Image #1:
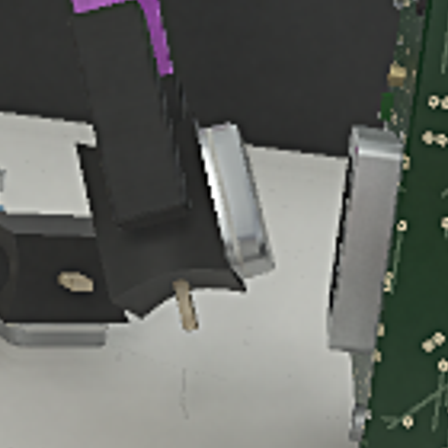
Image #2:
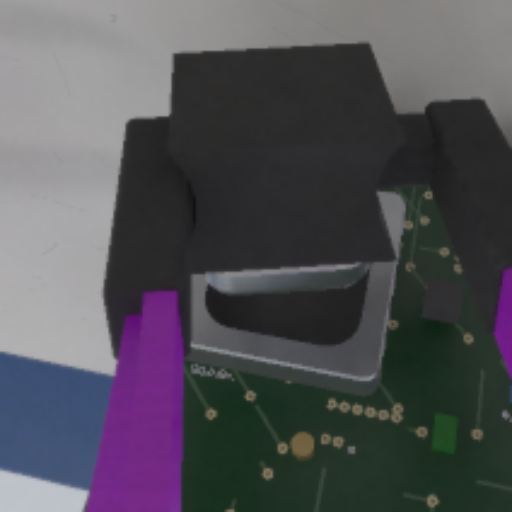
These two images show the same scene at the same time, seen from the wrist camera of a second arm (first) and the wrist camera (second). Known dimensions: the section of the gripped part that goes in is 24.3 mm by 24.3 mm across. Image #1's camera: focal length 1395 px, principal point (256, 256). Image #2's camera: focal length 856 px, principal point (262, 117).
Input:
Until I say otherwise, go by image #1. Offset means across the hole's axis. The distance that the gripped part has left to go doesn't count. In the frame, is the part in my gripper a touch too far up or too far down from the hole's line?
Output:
up

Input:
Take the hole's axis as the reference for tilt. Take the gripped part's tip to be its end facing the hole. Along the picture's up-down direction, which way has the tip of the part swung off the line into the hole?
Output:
Upward

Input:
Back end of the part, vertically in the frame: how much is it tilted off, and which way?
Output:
21.9°, down

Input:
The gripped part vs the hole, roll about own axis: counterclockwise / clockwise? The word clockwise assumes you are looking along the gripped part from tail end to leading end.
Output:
Counterclockwise

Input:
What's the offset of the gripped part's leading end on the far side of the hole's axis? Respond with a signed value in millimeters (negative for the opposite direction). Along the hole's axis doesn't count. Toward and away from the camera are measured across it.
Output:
-0.3
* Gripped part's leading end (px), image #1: (256, 198)
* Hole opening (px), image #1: (340, 231)
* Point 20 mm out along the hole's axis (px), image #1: (227, 216)
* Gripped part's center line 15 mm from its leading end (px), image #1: (173, 219)
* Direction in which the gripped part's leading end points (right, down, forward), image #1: [0.97, -0.24, -0.05]
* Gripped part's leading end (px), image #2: (282, 240)
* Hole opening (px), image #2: (291, 264)
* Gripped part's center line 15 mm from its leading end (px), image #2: (280, 160)
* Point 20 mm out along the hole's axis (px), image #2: (284, 204)
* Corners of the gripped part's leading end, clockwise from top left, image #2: (207, 200), (344, 192), (367, 286), (208, 297)
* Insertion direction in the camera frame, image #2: [0.09, 0.60, 0.80]
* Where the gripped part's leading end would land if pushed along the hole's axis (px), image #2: (288, 284)
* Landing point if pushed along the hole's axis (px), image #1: (343, 210)

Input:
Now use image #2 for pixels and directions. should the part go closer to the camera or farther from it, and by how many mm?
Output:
farther from the camera, 3.7 mm
